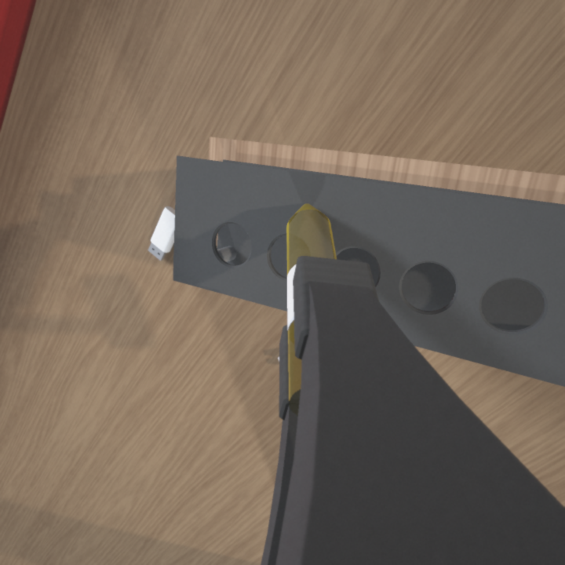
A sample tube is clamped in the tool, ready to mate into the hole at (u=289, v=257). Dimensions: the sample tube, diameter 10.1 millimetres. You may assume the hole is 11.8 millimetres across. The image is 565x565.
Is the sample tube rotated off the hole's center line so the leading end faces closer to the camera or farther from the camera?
Farther

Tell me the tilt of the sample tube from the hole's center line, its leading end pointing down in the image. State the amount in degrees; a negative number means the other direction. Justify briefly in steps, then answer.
Leading end at [306, 208]
10 mm back along its center line: [308, 231]
If it were straight, that would be at [291, 211]
The difference has a component of 24.6 px down in the image
At about 4.53 px/mm, that's 24.6 / 4.53 = 5.4 mm
Its rear end leans asin(5.4 / 10) = 33° that way, so its leading end points up in the image
Final answer: -33

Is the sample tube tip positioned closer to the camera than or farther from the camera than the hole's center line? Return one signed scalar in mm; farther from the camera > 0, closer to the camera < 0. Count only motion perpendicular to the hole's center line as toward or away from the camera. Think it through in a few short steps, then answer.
Leading end at [306, 208], hole at [289, 257]
Gap along the axis ≈ 0.9 mm
Pushed straight in, it lands at [308, 207]
Its miss has a component of 34.0 px closer to the camera
Scale that way ≈ 3.67 px/mm
Offset = 34.0 / 3.67 = 9.3 mm
Final answer: -9.3
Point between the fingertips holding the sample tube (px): [320, 306]
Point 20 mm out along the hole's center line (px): [253, 274]
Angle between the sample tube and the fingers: 0°
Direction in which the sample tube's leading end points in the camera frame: [0.00, -0.66, 0.75]
